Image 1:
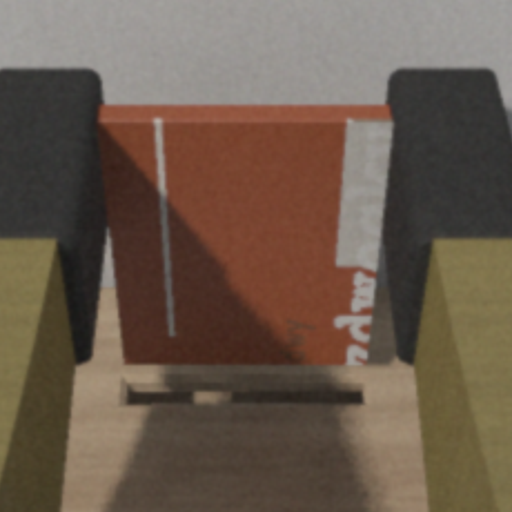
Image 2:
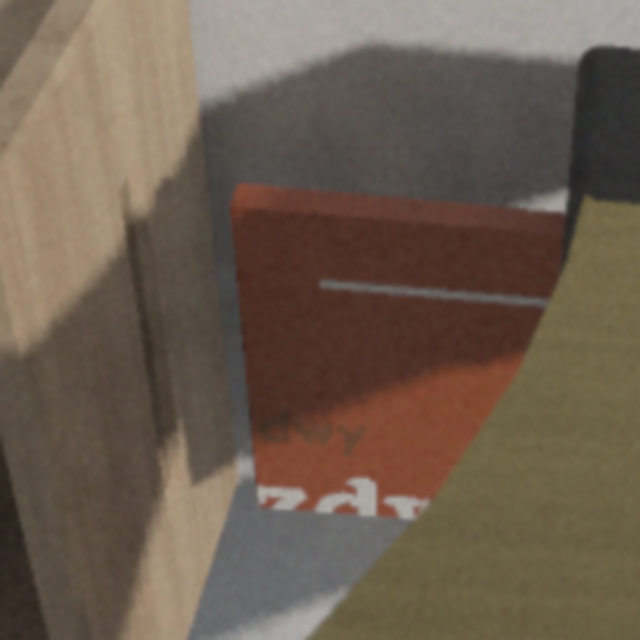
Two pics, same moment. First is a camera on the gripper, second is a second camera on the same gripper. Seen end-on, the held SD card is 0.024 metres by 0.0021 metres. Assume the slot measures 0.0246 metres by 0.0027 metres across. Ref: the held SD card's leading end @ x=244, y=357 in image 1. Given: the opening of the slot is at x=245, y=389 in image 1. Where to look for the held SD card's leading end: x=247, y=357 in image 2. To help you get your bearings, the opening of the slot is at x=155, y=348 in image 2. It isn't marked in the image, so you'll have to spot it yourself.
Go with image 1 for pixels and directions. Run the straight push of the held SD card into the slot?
Yes. It's lined up and straight, so slide it straight in.
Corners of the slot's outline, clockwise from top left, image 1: x=127, y=379, x=363, y=378, x=365, y=400, x=125, y=401
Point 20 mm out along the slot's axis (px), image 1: x=244, y=262
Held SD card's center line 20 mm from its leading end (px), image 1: x=244, y=215
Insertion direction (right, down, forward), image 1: [0.00, 0.72, 0.69]
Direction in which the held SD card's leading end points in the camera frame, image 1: [0.00, 0.74, 0.67]
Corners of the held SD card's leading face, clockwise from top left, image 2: x=236, y=183, x=262, y=483, x=256, y=507, x=228, y=205
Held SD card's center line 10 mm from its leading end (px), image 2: x=415, y=370
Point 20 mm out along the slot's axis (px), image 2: x=490, y=381
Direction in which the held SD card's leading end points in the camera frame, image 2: [-0.99, -0.08, -0.07]
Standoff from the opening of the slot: 5.4 mm
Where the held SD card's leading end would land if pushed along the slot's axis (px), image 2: x=155, y=348
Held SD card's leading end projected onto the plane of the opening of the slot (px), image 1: x=245, y=389
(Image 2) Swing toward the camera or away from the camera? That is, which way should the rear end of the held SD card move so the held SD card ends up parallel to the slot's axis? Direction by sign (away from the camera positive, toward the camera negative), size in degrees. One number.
-1.5
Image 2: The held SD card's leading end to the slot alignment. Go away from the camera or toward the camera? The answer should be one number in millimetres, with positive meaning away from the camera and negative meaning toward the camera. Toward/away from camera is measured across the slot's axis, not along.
0.0
